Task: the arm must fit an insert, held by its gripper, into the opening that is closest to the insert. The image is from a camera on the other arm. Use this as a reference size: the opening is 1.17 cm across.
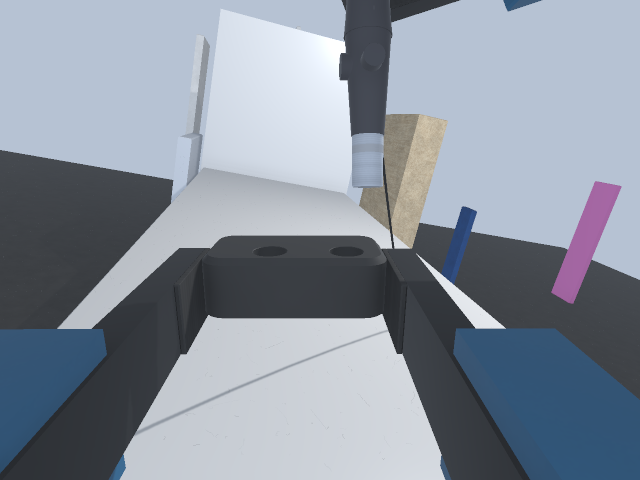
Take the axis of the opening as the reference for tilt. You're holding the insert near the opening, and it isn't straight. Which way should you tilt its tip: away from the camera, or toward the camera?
away
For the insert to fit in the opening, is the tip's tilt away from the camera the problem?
No
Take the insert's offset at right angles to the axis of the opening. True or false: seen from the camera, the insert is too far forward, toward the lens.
False
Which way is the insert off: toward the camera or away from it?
Away from the camera, 2 mm.
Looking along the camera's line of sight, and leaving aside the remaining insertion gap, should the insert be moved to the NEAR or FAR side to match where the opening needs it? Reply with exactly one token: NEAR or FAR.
NEAR
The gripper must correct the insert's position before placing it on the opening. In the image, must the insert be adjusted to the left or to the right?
To the left
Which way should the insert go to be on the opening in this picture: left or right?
left
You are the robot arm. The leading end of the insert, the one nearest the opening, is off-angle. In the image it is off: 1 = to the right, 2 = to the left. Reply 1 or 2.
1
